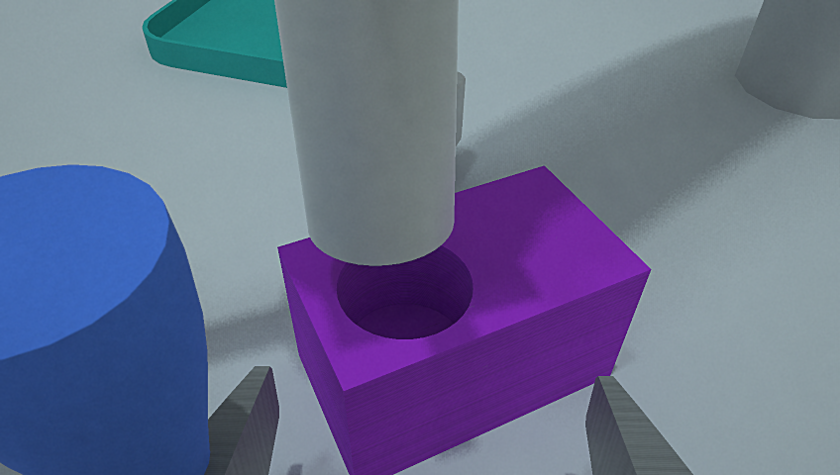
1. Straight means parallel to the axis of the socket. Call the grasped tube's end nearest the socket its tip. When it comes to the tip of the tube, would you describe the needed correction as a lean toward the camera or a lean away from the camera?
Away
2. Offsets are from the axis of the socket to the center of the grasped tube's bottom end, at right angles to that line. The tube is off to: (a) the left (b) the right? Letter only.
a
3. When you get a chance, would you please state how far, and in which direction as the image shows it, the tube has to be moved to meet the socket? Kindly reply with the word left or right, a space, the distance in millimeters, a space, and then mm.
right 5.2 mm
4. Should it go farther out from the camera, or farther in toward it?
Farther in toward the camera, 2.2 mm.
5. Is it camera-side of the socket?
No.
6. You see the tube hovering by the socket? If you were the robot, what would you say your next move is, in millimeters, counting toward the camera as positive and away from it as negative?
+2.2 mm
